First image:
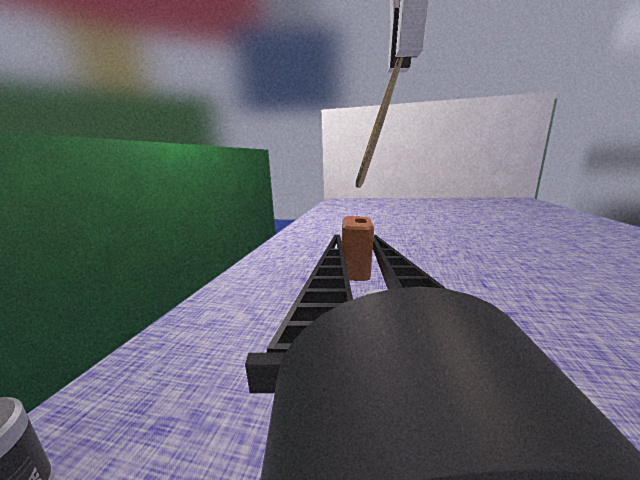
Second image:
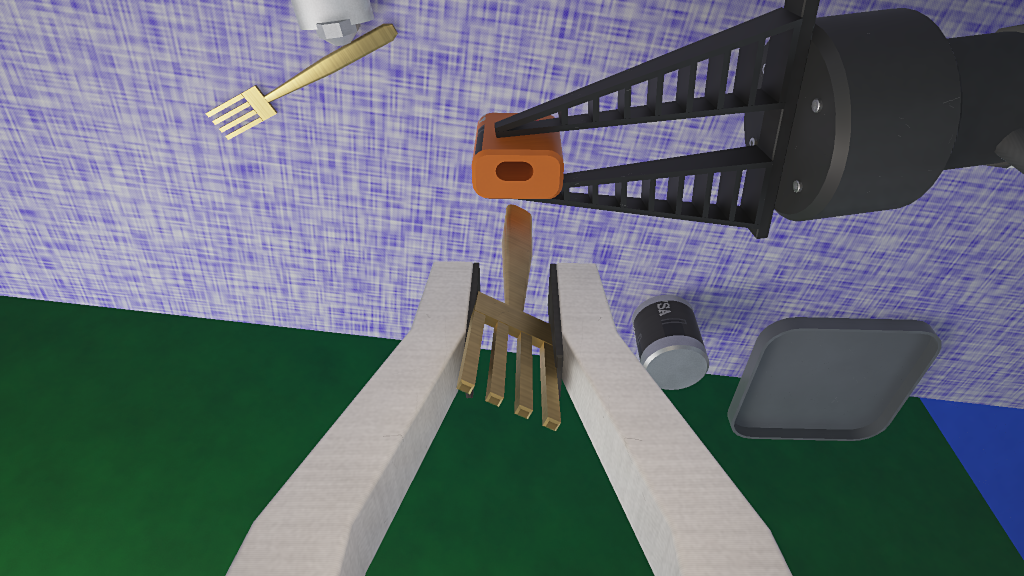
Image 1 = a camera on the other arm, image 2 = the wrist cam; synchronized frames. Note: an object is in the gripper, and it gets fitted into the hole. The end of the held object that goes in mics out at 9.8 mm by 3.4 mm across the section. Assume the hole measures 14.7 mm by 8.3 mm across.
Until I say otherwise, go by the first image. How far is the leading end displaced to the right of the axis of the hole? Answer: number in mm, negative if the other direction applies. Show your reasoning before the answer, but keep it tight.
Leading end at [357, 187], hole at [360, 220]
Gap along the axis ≈ 23.5 mm
Pushed straight in, it lands at [356, 221]
Its miss has a component of 4.6 px to the left
Scale that way ≈ 1.41 px/mm
Offset = 4.6 / 1.41 = 3.3 mm
Final answer: -3.3
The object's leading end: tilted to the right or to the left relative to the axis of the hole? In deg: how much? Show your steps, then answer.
Leading end at [357, 187]
50 mm back along its center line: [383, 110]
If it were straight, that would be at [362, 106]
The difference has a component of 21.4 px to the right
At about 1.62 px/mm, that's 21.4 / 1.62 = 13.2 mm
Its tail end leans asin(13.2 / 50) = 15° that way, so its leading end points to the left
Final answer: left, 15°
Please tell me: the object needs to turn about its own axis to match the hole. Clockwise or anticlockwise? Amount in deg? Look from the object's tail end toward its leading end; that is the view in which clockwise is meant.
anticlockwise, 25°
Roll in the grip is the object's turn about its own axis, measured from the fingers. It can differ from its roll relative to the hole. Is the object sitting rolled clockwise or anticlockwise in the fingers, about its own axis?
clockwise
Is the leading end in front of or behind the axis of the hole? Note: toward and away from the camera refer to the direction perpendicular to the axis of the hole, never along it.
in front
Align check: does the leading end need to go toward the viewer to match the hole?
no
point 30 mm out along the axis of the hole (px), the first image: [363, 177]
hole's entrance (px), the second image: [514, 171]
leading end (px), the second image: [519, 209]
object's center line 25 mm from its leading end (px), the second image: [518, 229]
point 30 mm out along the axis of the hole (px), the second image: [513, 210]
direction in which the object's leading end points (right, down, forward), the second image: [0.02, -0.38, 0.93]
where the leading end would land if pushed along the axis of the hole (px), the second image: [519, 179]
